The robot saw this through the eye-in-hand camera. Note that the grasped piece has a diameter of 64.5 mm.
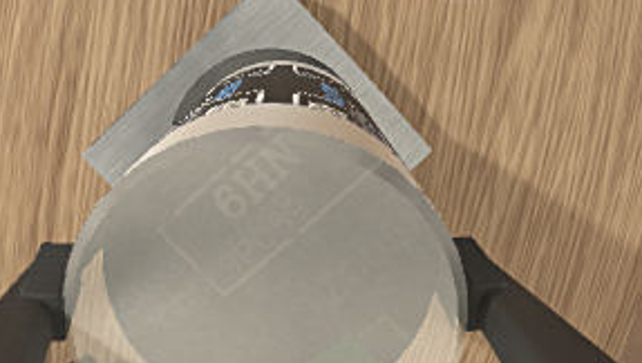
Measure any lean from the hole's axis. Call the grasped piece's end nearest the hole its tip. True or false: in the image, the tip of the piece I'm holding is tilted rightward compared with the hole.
True

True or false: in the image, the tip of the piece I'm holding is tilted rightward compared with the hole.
True

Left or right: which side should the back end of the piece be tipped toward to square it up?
Right

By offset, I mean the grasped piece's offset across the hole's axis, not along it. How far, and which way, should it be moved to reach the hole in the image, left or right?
2.8 mm left

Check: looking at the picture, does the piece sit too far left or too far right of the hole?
Too far right
